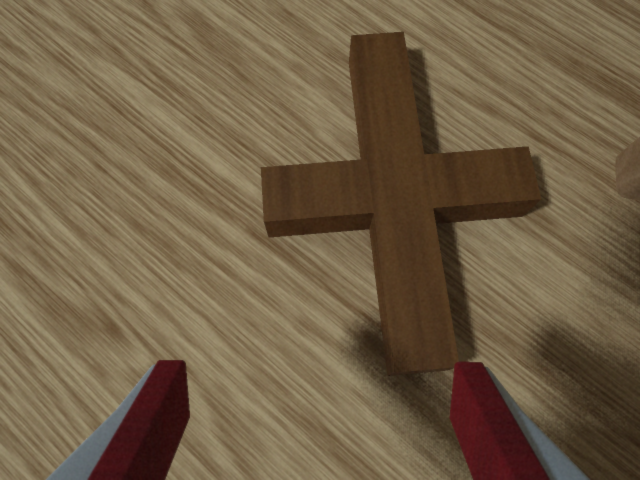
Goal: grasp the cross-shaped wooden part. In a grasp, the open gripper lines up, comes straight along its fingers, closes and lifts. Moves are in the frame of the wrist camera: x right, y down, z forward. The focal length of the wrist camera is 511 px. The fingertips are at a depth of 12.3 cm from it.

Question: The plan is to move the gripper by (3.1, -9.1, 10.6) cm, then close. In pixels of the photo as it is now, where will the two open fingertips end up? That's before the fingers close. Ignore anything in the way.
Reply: (319, 116) and (459, 117)

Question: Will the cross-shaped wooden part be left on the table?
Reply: No
